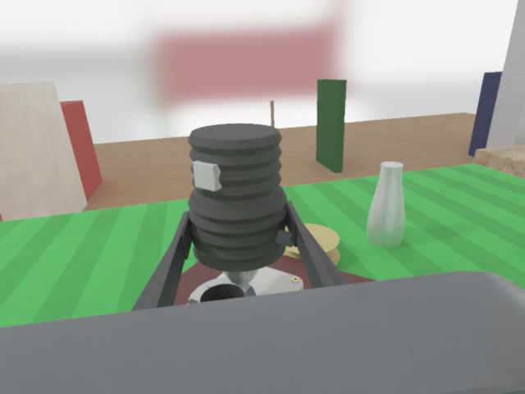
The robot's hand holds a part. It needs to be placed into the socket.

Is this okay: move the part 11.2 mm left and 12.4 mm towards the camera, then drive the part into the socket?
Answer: Yes. It's already straight, so go ahead.
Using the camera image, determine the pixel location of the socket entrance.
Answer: (222, 297)
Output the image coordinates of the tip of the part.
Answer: (241, 276)
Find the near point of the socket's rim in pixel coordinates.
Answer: (223, 313)
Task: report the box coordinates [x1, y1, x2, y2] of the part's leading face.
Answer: [228, 269, 253, 284]
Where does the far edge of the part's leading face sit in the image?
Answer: (240, 269)
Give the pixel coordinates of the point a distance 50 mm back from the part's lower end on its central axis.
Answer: (237, 193)
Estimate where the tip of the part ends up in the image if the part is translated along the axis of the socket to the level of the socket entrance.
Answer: (241, 280)
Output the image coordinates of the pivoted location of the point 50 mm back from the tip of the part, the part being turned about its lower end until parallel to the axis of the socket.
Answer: (234, 192)
